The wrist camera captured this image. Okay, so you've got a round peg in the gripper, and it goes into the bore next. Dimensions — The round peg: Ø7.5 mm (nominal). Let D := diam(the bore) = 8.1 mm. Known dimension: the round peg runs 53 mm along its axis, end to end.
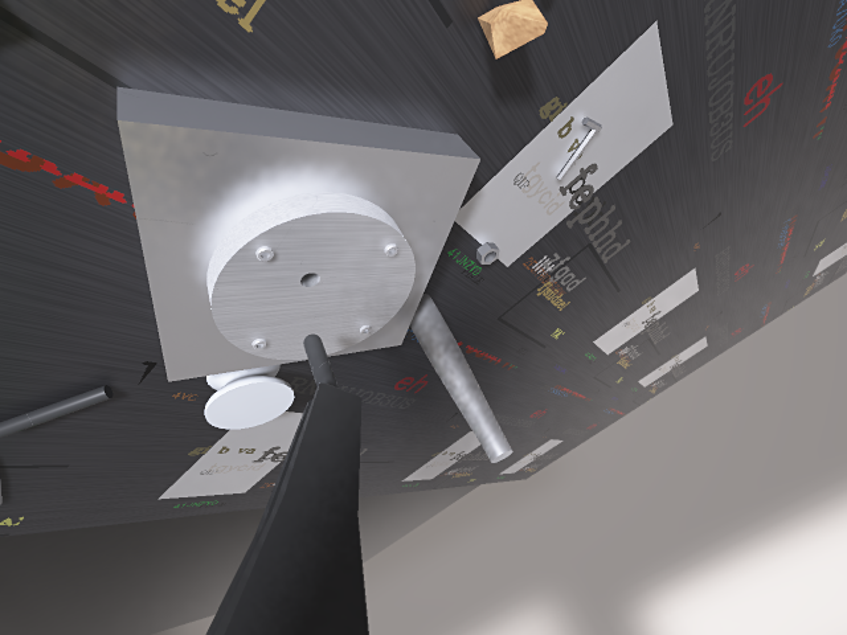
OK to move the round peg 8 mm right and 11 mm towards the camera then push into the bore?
Yes. It's already straight, so go ahead.
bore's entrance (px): [310, 280]
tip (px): [310, 336]
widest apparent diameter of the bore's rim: 20 px
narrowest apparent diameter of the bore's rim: 13 px
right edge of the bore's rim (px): [319, 277]
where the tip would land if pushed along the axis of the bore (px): [298, 302]
